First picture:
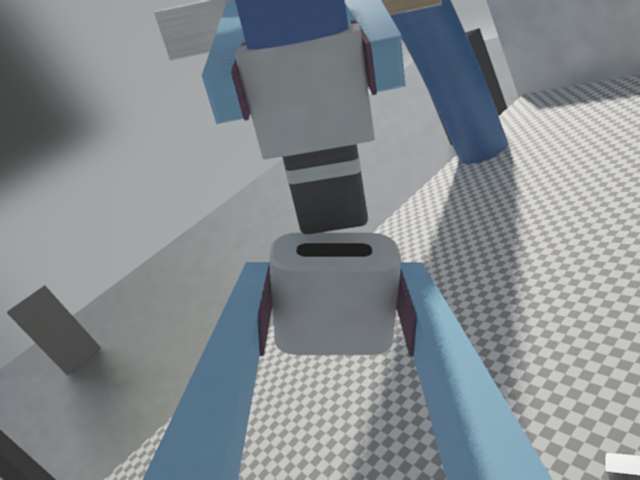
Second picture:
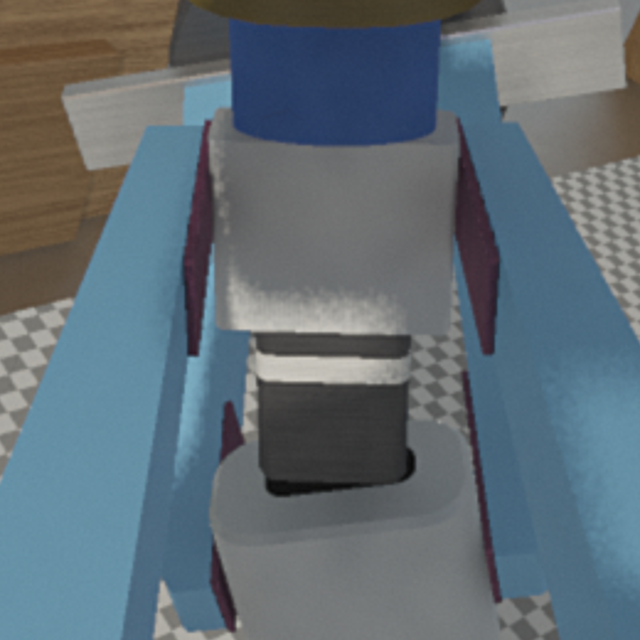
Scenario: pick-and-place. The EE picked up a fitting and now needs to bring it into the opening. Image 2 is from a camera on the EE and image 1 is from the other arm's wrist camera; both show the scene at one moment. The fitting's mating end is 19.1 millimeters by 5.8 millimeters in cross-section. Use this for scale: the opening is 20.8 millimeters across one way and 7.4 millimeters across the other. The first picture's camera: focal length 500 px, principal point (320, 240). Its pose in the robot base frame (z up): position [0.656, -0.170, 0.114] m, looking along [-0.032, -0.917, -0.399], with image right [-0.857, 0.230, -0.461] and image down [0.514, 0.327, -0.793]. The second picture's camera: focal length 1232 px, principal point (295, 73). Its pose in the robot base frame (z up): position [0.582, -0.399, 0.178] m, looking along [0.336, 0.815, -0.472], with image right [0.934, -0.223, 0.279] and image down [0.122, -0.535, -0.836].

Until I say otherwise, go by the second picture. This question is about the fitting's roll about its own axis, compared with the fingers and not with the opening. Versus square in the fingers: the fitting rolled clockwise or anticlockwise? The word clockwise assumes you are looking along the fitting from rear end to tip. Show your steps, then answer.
Across its tip, its midline runs from (262, 465) to (402, 469)
Square in the fingers, that would run from (262, 467) to (402, 466)
So it's rolled about 3° clockwise
So: Clockwise

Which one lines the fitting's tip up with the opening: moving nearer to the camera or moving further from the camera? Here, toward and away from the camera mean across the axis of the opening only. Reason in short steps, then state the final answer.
The second picture: tip at (332, 467), opening at (339, 470)
The first picture: tip at (334, 225), opening at (334, 249)
Let g be the gap along the axis, d the offset away from the second picture's camera, and s the offset to the right in the second picture
s ≈ -0.9 mm
In the second picture it looks 0.6 mm out along the axis: 0.73 g + 0.68 d = 0.6
In the first picture it looks 6.7 mm out along the axis: 0.86 g - 0.5 d - 0.11 s = 6.7
Solving: g = 5.0 mm, d = -4.5 mm
So: Further

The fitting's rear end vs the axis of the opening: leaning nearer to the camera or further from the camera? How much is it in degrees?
Further, 1 degree

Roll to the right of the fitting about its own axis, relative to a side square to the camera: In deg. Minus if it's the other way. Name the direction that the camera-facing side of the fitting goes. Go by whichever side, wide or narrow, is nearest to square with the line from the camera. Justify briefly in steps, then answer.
Across its tip, its midline runs from (262, 465) to (402, 469)
Square to the camera, that would run from (262, 466) to (402, 468)
So it's rolled about 2° to the left
So: -2
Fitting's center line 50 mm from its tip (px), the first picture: (296, 36)
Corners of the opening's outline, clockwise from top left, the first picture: (296, 242), (371, 242), (373, 257), (295, 257)
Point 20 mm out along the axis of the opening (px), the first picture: (335, 182)
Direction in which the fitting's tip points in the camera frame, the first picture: [0.18, 0.83, 0.53]
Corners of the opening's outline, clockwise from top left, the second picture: (266, 459), (414, 441), (417, 481), (263, 499)
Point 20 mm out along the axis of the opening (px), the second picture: (312, 353)
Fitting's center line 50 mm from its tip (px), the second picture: (333, 121)
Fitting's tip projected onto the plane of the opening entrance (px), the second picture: (339, 496)
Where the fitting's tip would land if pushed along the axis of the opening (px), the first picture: (334, 241)

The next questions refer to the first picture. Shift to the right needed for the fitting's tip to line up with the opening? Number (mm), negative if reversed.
0.1
